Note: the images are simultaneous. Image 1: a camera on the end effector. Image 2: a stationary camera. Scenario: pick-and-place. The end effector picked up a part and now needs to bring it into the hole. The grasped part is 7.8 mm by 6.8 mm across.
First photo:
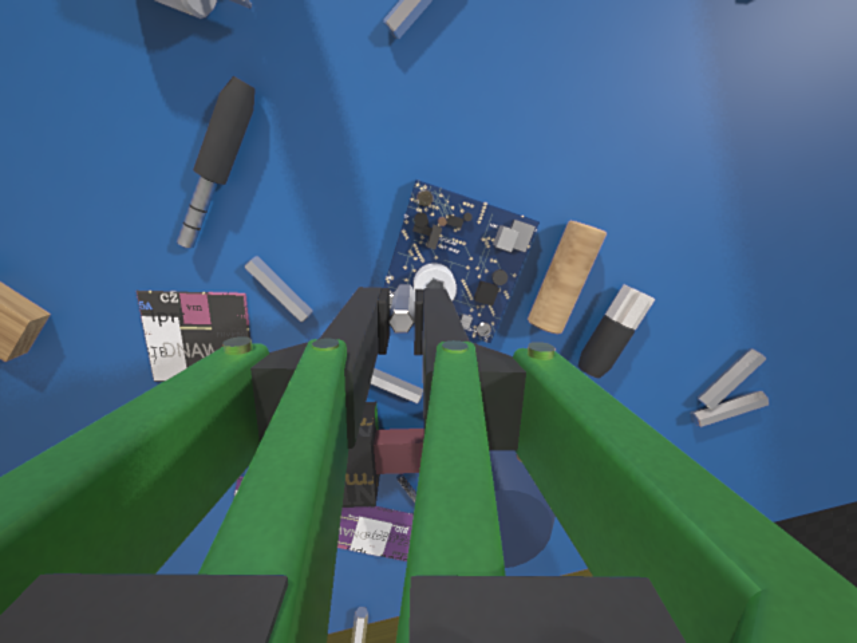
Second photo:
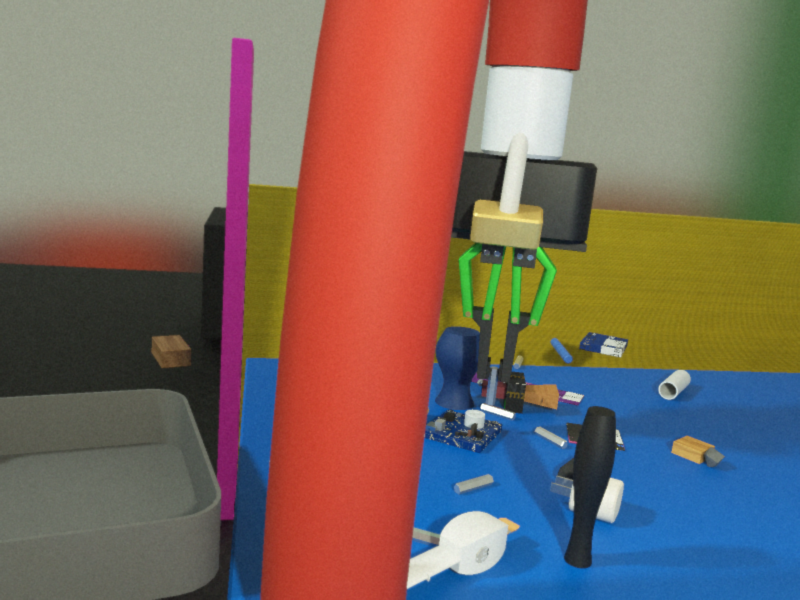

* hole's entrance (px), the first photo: (434, 289)
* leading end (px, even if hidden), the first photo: (405, 293)
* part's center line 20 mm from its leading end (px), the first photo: (402, 309)
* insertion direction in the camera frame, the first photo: [-0.01, -0.31, 0.95]
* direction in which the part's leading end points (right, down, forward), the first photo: [-0.01, -0.31, 0.95]
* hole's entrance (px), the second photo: (475, 413)
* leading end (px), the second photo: (490, 404)
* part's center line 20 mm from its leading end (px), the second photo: (492, 381)
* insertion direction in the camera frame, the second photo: [-0.09, 0.97, 0.23]
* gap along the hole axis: 10.2 mm
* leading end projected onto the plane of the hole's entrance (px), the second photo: (488, 415)
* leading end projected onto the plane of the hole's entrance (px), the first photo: (405, 286)
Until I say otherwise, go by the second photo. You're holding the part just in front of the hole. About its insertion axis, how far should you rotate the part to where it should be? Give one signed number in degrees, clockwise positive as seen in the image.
+17°
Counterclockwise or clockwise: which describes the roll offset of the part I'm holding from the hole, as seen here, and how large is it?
Counterclockwise, 17°.
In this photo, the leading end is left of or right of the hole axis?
right
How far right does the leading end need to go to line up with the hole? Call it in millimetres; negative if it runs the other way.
-11.3
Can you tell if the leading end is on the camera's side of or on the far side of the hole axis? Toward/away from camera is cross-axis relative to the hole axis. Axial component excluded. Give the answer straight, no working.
camera's side
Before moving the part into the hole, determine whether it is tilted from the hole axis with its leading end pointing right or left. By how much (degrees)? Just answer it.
0°
